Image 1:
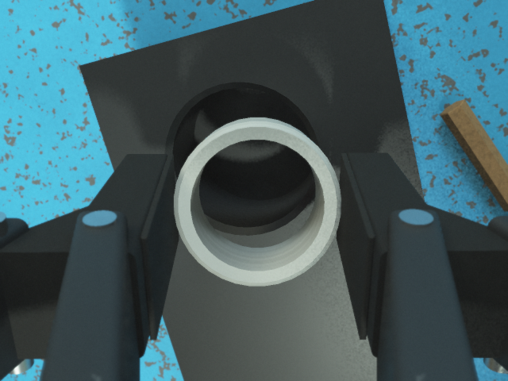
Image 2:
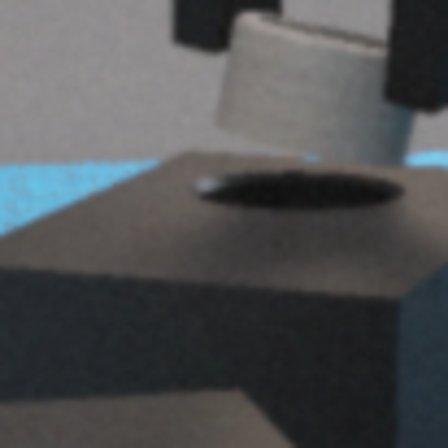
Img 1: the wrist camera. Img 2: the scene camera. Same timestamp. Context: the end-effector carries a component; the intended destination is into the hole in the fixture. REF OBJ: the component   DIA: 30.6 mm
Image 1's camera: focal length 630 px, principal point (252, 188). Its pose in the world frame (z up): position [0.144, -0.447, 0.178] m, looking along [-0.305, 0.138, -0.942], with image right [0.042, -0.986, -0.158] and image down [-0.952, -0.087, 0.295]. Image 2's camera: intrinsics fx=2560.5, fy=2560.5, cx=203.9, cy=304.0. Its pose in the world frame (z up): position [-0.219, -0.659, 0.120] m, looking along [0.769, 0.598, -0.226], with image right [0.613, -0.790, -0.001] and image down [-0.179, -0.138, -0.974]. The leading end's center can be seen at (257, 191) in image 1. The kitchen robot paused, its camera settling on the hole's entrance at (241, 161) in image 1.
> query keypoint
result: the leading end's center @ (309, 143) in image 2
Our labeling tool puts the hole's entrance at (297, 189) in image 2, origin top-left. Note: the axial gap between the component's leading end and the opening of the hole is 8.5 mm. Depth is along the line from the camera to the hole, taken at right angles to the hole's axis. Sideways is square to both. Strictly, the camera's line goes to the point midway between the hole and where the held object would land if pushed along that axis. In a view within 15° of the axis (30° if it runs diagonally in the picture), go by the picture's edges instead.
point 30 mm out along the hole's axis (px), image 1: (211, 205)
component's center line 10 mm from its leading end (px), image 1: (257, 199)
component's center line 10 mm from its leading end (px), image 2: (323, 80)
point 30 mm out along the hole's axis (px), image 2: (298, 1)
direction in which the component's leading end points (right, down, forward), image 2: [-0.21, 0.96, 0.19]
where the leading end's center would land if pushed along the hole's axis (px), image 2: (309, 196)
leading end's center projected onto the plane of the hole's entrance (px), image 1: (263, 179)
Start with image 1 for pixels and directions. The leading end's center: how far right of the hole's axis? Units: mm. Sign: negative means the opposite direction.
+6
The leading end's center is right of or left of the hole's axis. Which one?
right
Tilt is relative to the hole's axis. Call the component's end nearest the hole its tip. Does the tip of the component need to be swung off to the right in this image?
Yes.
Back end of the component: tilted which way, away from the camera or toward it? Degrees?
Toward the camera, 12°
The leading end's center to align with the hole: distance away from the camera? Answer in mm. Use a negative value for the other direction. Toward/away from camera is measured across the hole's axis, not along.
-1
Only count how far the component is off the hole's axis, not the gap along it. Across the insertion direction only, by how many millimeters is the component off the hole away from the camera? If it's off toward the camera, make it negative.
+1 mm
